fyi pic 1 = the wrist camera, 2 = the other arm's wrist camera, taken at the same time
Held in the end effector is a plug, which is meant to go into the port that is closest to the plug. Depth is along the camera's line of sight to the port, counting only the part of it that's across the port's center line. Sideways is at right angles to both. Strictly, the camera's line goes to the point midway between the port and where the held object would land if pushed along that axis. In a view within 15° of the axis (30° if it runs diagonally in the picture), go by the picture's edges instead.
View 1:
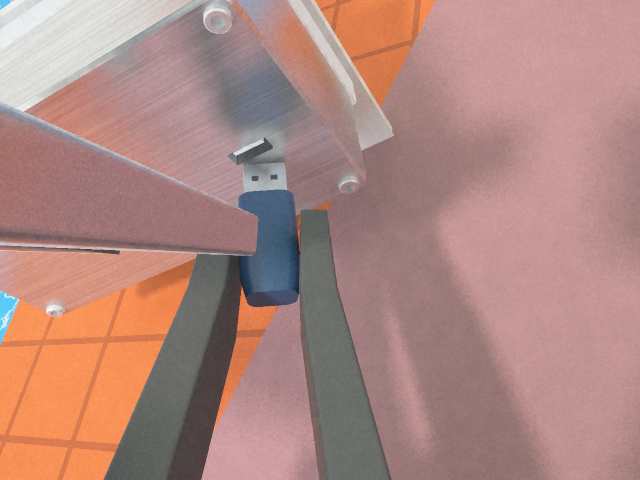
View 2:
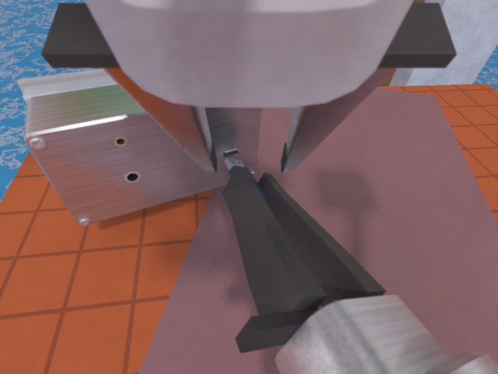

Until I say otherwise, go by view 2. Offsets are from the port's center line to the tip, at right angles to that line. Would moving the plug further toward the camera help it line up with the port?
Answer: Yes
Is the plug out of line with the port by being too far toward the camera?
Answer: No
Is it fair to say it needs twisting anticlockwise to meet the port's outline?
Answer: Yes
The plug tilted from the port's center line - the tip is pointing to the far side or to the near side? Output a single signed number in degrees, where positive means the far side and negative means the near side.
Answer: 0
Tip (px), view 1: [264, 168]
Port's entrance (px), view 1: [250, 151]
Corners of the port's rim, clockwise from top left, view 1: [226, 155], [264, 136], [274, 147], [237, 165]
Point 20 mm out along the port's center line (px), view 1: [252, 206]
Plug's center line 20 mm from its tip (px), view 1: [267, 223]
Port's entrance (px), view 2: [231, 152]
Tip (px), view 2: [232, 160]
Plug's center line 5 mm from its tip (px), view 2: [234, 164]
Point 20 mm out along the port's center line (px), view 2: [242, 169]
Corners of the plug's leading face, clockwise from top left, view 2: [226, 156], [239, 159], [237, 163], [224, 161]
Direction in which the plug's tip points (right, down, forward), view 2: [-0.42, -0.67, 0.61]
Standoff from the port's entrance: 1 mm
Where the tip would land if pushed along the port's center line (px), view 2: [231, 159]
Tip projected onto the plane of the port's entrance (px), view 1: [264, 165]
